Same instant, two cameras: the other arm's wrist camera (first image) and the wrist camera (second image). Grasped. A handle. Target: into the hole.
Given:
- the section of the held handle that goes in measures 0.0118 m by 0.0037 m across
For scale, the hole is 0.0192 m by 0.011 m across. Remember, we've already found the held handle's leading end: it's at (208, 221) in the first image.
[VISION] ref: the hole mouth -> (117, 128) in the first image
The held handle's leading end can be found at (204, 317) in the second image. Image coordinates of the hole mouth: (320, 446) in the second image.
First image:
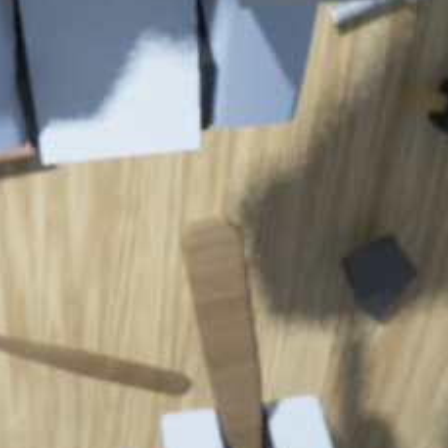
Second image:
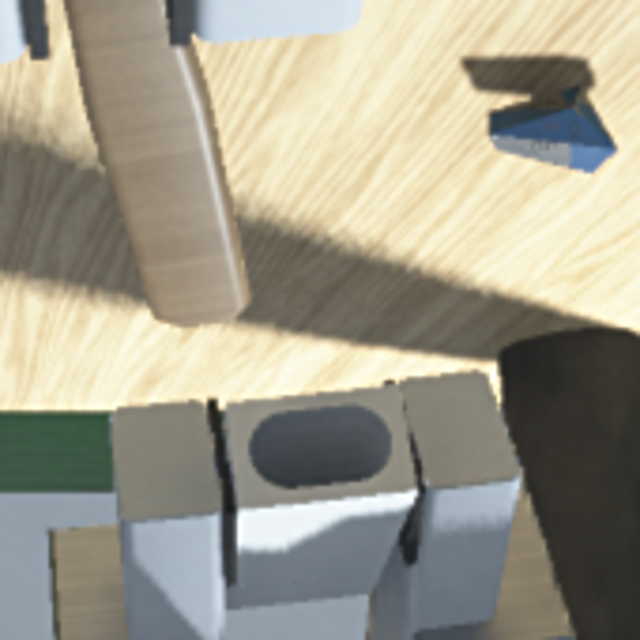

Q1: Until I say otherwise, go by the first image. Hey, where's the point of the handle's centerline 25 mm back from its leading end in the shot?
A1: (224, 313)
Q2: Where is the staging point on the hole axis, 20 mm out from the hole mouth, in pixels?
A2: (126, 226)
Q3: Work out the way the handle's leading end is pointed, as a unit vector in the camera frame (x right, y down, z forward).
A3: [-0.24, -0.77, -0.59]
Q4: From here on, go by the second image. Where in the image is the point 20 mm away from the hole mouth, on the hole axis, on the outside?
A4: (336, 386)
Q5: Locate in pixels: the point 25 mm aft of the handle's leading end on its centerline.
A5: (177, 216)
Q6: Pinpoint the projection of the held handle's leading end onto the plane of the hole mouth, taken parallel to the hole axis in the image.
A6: (198, 405)
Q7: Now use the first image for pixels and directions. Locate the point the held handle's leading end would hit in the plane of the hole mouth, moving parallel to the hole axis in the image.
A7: (206, 94)
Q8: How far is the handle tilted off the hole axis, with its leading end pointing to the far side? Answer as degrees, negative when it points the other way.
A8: -1
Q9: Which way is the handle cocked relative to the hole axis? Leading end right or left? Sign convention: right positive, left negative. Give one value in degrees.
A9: -8
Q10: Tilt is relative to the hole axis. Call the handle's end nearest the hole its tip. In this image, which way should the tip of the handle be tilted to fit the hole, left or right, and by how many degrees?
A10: Right, 8 degrees
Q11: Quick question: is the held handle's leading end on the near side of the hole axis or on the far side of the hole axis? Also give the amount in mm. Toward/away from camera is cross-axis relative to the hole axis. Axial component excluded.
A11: 9.1 mm to the far side
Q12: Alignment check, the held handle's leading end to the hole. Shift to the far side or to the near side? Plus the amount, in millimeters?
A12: 9.1 mm to the near side
